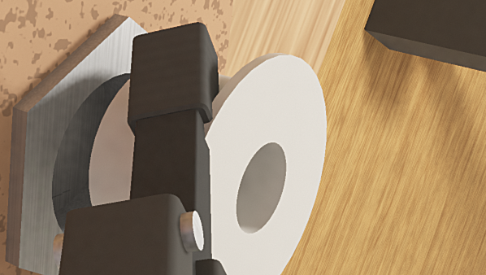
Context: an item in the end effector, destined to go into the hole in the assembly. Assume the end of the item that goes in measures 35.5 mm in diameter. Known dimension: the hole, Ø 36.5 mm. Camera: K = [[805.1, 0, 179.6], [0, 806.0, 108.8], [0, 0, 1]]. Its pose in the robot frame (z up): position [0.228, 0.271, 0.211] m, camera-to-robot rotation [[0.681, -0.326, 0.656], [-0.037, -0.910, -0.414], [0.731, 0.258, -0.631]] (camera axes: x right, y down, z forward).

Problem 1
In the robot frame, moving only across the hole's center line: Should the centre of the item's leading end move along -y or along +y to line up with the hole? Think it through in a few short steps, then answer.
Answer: Move toward the bottom of the picture ≈ 4.2 mm, along [-0.58, -0.81, 0.05]
Move to the far side ≈ 1.2 mm, along [0.81, -0.58, -0.11]
y: 4.2 × -0.81 + 1.2 × -0.58 = -4.1 mm
Final answer: -y
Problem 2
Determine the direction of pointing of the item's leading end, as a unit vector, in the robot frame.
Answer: [-0.10, 0.01, -0.99]
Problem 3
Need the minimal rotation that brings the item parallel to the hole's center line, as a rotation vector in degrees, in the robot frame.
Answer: [1, 1, 0]
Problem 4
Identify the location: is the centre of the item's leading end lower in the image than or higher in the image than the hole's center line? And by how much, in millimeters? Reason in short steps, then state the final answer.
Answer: Leading end at (151, 151), hole at (116, 161)
Gap along the axis ≈ 8.0 mm
Pushed straight in, it lands at (120, 140)
Its miss has a component of 21.0 px toward the top of the picture
Scale that way ≈ 5.01 px/mm
Offset = 21.0 / 5.01 = 4.2 mm
Final answer: higher, 4.2 mm
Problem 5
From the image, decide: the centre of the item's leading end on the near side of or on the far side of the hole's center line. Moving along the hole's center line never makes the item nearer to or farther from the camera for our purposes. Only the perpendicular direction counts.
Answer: near side
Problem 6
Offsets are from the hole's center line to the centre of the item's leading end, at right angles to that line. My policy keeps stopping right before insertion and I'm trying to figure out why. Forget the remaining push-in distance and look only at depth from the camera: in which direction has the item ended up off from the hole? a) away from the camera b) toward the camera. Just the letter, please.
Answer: b
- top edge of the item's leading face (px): (181, 65)
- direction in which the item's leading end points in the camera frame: [-0.80, -0.23, 0.56]
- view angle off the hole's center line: 54°
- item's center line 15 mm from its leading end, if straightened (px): (215, 173)
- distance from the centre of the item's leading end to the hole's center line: 4.4 mm
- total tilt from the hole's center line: 1°
